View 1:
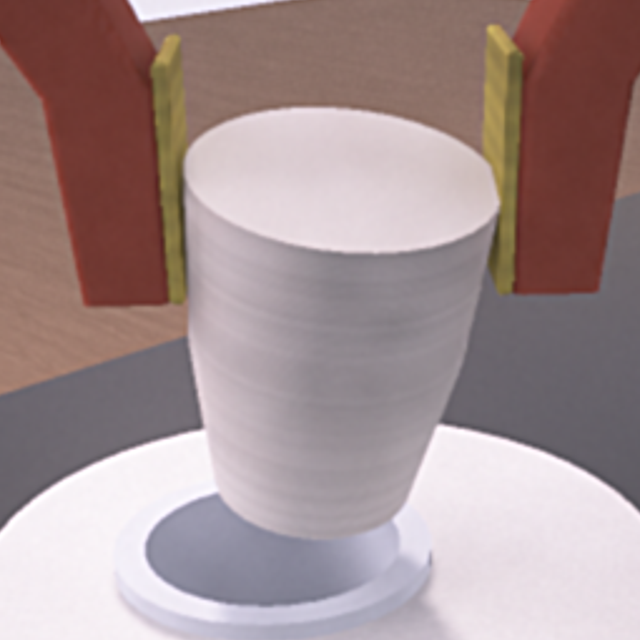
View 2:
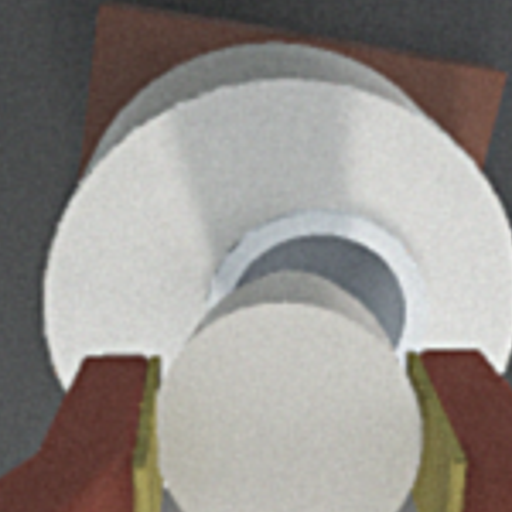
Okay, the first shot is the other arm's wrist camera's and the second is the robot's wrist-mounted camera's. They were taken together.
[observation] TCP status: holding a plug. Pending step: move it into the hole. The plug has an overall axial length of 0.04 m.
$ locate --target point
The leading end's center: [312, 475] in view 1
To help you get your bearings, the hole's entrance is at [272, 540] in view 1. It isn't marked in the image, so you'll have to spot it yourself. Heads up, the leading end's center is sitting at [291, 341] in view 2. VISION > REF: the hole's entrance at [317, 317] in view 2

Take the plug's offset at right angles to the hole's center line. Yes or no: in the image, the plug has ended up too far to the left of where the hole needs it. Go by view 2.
Yes

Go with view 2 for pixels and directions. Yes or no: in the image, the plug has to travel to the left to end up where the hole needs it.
No

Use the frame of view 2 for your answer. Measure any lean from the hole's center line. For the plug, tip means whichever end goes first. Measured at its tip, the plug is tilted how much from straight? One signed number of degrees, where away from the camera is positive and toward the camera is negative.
+13°

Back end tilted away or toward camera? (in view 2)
toward

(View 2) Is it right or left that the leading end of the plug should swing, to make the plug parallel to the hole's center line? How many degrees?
left, 4 degrees
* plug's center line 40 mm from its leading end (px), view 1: [343, 174]
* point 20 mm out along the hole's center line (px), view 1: [265, 394]
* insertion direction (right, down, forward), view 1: [0.03, 0.87, 0.49]
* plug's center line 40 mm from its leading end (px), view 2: [285, 434]
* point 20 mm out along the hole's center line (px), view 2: [331, 374]
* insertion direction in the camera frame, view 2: [-0.01, -0.29, 0.96]
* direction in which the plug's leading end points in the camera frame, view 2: [0.10, -0.09, 0.99]
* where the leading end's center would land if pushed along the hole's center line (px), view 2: [287, 317]
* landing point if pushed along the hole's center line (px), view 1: [314, 539]
